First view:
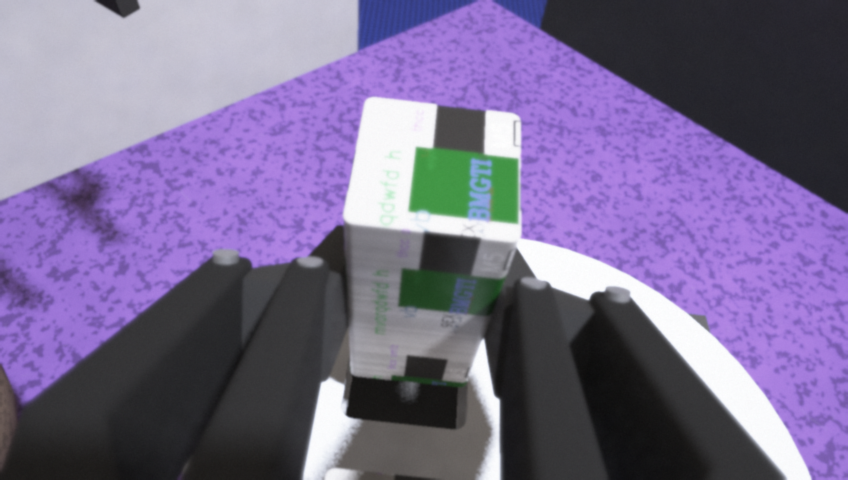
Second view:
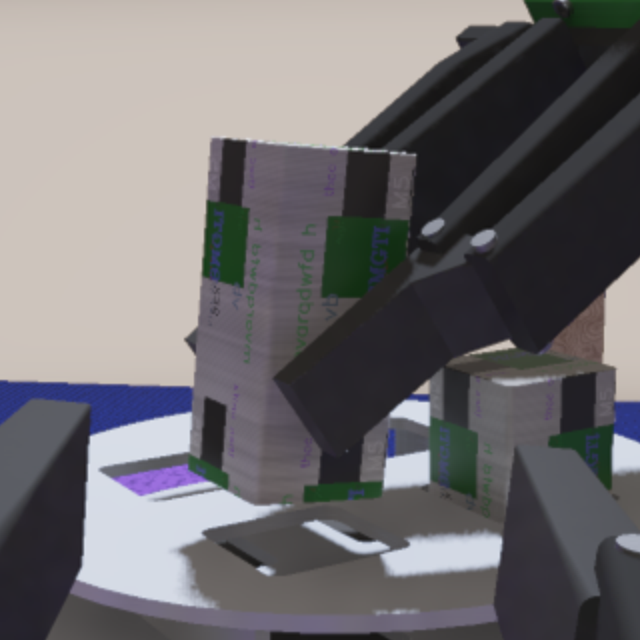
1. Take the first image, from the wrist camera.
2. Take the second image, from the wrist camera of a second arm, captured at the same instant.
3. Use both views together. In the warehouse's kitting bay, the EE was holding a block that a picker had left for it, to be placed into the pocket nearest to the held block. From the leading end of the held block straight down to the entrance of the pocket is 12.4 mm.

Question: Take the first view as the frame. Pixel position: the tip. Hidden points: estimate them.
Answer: (413, 328)
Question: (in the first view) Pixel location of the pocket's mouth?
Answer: (408, 367)
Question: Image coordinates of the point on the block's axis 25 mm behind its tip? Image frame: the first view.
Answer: (420, 280)
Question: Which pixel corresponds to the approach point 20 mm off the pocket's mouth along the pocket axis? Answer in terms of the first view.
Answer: (414, 326)
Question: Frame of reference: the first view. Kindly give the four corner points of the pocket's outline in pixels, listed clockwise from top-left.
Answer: (356, 310), (469, 323), (466, 431), (338, 417)
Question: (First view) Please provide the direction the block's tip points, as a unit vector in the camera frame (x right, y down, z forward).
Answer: [-0.08, 0.55, 0.83]
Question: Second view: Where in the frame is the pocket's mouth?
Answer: (304, 538)
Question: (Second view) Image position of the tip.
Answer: (283, 483)
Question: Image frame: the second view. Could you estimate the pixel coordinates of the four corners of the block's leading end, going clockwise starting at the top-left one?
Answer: (184, 468), (309, 462), (386, 497), (254, 507)
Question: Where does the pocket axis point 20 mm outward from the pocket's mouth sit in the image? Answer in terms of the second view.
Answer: (302, 442)
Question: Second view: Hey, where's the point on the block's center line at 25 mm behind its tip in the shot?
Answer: (294, 358)
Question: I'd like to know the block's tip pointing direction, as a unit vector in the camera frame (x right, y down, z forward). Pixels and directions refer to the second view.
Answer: [-0.08, 0.97, 0.21]
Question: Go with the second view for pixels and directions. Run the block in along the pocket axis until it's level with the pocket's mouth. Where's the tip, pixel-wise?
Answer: (285, 542)
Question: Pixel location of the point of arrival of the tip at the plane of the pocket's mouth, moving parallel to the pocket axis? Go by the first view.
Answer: (410, 353)
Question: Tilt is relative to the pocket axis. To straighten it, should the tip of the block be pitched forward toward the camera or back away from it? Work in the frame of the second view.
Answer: The tip should be pitched back away from the camera.
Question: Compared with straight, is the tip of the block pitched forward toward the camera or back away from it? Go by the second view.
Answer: The tip is pitched forward toward the camera.
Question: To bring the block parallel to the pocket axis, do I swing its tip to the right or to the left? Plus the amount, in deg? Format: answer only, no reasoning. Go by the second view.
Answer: right, 6.0°
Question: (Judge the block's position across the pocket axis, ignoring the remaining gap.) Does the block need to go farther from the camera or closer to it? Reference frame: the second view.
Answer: Farther from the camera, by 2.1 mm.
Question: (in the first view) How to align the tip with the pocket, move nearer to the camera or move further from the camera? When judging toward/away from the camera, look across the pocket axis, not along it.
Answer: nearer
